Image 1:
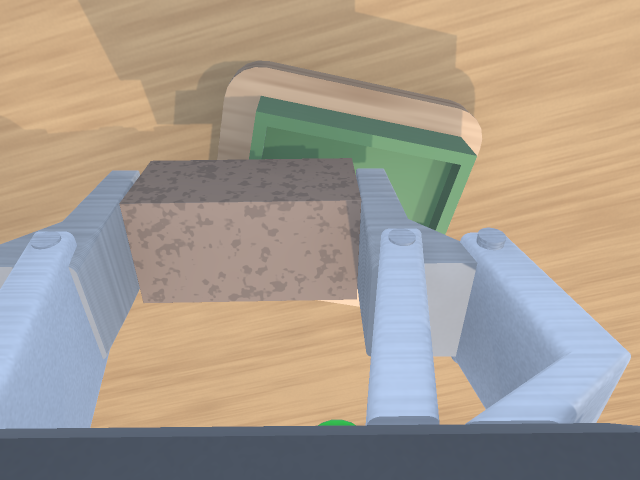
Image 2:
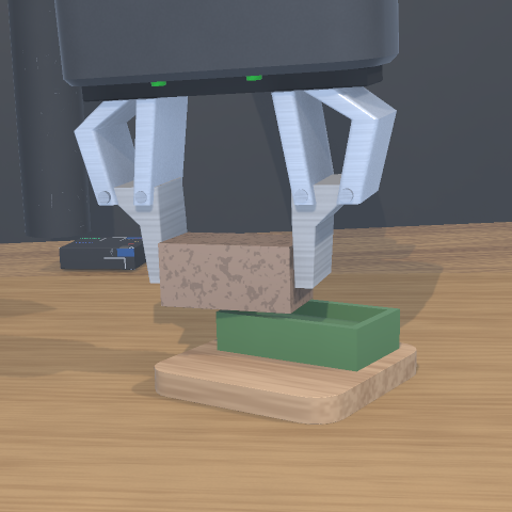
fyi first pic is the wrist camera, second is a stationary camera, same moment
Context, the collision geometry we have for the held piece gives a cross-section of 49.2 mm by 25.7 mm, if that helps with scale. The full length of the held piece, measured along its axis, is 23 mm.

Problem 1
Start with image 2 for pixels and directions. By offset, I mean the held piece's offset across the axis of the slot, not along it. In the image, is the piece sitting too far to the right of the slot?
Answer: No
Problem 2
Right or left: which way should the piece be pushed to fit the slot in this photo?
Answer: It should be pushed to the right.
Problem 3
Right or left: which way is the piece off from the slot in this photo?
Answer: It's off to the left.
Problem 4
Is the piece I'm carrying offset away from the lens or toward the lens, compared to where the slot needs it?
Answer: It's offset away from the lens.
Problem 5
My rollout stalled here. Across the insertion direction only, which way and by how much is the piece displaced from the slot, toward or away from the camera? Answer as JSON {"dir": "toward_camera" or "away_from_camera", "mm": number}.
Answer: {"dir": "away_from_camera", "mm": 6.6}
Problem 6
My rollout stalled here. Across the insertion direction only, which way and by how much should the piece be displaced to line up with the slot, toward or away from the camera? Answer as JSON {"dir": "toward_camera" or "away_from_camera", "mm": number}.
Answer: {"dir": "toward_camera", "mm": 6.6}
